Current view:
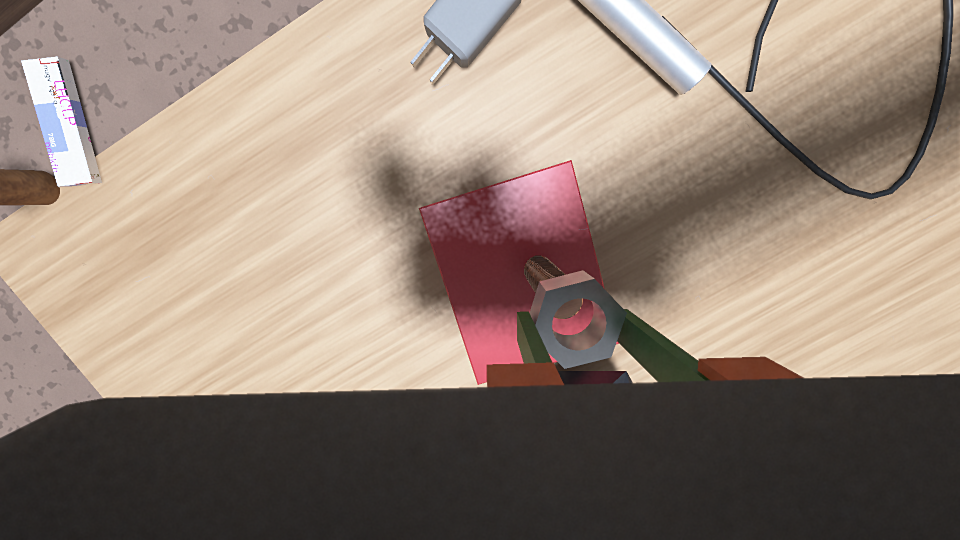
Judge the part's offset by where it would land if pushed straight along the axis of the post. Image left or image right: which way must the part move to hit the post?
Image right
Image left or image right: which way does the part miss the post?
Image left
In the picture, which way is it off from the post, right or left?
left
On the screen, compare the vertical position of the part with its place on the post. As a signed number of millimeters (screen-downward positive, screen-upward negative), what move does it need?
+1.0 mm
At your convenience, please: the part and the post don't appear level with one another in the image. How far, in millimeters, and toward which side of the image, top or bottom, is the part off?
Toward the top, 1.0 mm
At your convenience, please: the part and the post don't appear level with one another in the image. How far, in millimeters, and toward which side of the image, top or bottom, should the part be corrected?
Toward the bottom, 1.0 mm
